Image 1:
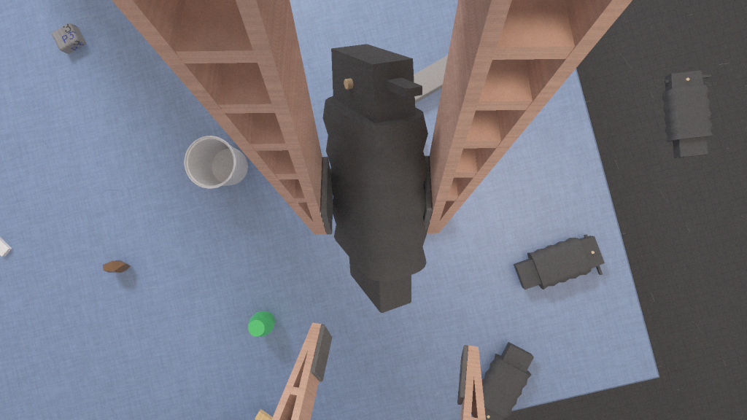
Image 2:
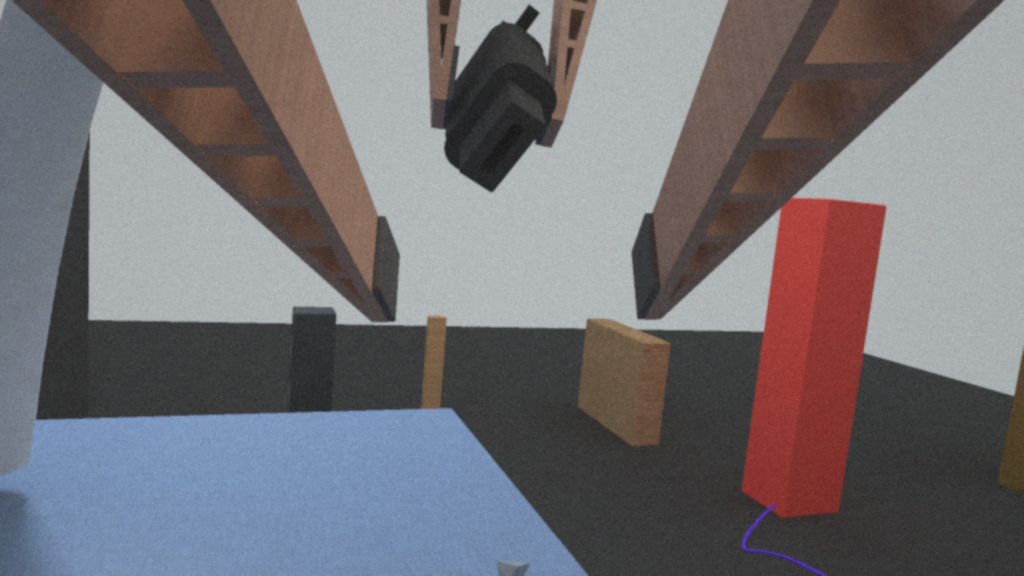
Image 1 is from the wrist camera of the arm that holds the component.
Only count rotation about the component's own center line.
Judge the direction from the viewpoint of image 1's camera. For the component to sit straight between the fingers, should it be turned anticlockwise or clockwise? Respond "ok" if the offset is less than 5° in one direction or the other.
Clockwise
